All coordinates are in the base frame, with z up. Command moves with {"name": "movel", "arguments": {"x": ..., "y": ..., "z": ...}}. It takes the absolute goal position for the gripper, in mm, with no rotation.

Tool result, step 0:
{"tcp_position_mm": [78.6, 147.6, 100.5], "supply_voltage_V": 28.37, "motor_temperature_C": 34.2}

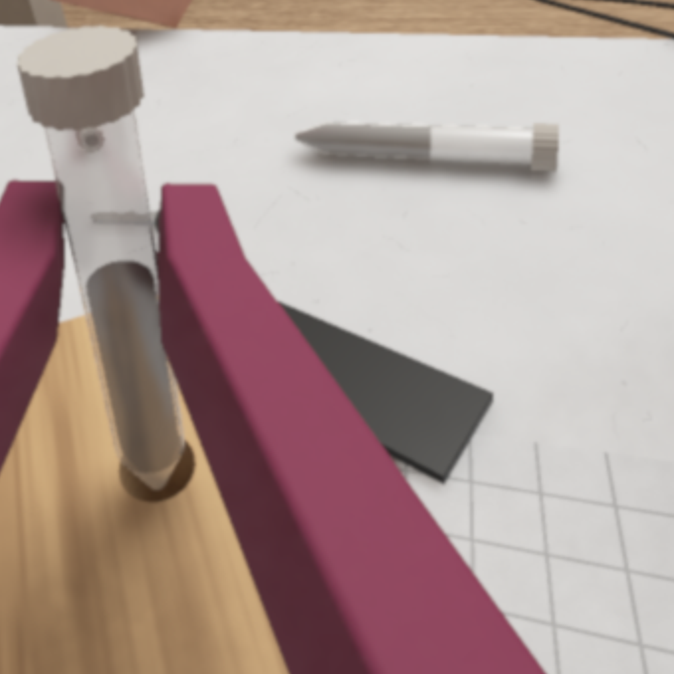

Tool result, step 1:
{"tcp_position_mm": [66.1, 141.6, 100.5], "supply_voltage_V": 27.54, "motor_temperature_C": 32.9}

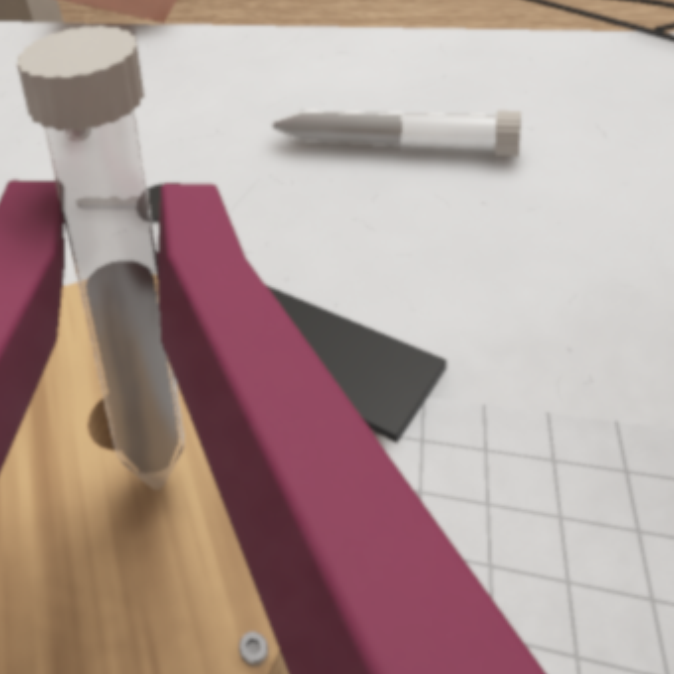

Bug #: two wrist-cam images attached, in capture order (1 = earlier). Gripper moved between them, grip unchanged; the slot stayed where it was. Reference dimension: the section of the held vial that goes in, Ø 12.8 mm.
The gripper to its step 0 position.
{"name": "movel", "arguments": {"x": 78.6, "y": 147.6, "z": 100.5}}

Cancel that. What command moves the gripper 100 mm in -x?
{"name": "movel", "arguments": {"x": -33.9, "y": 141.6, "z": 100.5}}
